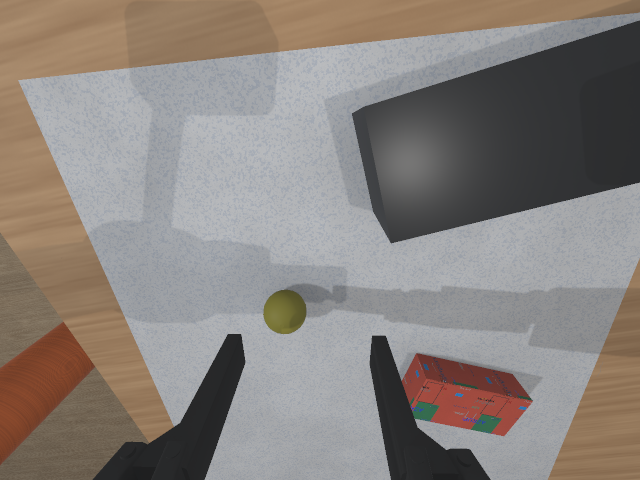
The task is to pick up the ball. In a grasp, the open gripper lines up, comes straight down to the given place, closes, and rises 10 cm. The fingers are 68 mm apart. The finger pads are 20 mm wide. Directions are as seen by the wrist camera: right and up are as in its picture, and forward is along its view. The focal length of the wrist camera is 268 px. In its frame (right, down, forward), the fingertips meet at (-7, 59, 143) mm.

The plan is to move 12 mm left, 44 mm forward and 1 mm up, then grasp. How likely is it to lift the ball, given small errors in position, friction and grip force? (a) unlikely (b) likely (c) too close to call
b

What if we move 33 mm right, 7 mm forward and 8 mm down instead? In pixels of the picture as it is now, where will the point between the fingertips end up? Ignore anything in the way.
(365, 358)

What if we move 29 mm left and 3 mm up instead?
(252, 343)
